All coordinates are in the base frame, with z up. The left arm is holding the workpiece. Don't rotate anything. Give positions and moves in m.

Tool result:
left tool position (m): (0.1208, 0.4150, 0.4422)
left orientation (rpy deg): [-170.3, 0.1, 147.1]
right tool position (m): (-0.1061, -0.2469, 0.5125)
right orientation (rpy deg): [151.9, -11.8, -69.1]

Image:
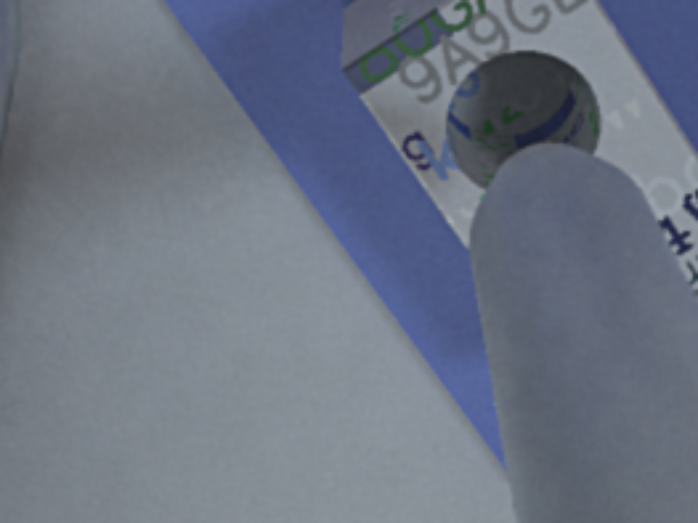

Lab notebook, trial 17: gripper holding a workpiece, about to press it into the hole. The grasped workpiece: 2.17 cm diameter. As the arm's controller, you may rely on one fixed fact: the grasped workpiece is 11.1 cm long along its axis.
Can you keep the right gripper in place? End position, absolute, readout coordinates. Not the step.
(-0.1061, -0.2469, 0.5125)
